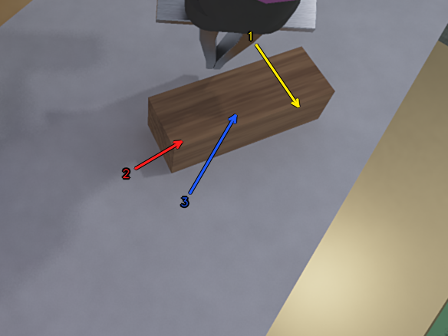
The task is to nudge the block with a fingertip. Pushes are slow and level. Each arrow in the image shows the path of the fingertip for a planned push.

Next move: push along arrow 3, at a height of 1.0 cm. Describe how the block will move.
It slides, and turns clockwise by about 20° (seen from above).
